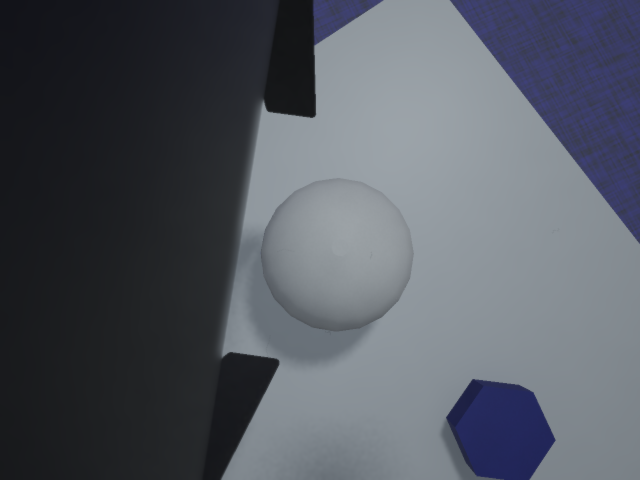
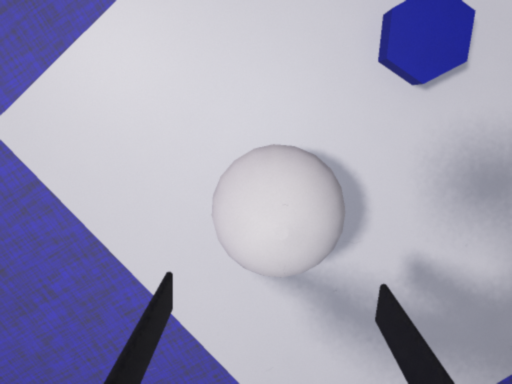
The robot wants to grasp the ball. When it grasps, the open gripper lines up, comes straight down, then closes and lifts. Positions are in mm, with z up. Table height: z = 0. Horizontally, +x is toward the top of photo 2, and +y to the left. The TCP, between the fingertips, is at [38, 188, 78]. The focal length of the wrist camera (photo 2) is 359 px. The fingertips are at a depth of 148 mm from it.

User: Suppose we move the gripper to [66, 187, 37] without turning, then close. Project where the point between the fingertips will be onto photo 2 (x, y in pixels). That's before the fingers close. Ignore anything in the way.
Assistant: [274, 205]

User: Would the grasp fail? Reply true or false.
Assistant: false

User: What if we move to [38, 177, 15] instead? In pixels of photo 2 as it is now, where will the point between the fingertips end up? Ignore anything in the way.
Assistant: [290, 240]

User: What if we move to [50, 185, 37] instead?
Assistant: [278, 235]

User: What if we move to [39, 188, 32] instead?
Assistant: [272, 250]

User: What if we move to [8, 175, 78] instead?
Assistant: [305, 361]
